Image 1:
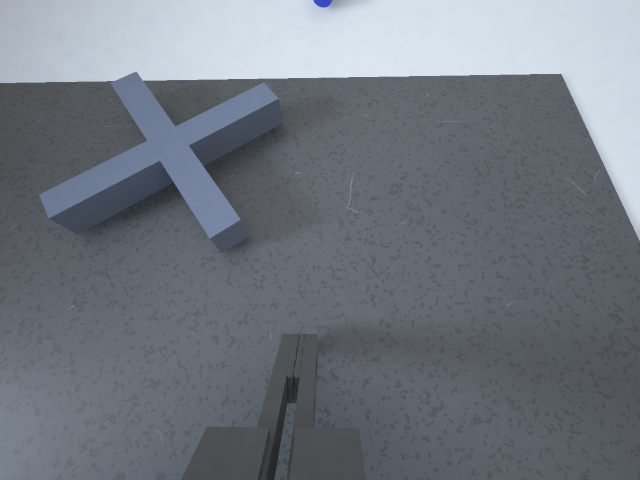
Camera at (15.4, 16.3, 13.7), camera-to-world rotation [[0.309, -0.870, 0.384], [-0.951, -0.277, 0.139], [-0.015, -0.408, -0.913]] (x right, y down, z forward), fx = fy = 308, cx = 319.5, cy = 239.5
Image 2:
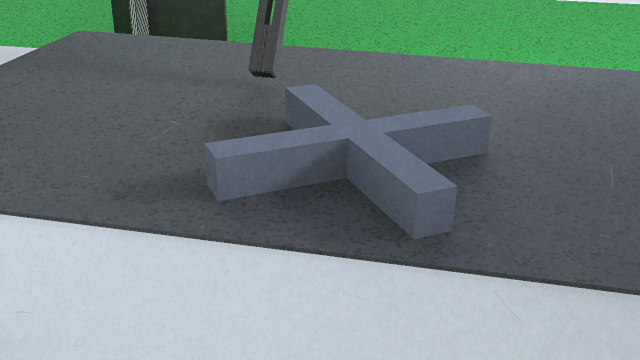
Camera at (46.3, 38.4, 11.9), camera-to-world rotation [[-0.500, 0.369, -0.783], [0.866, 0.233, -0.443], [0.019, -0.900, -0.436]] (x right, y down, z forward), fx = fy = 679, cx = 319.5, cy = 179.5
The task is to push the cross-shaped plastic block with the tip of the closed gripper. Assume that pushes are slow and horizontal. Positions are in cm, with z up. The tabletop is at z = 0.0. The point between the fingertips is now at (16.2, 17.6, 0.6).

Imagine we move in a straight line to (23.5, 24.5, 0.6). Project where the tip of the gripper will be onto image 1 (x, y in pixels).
(223, 163)

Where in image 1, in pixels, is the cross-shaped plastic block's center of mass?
(175, 154)

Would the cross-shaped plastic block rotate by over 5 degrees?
Yes.
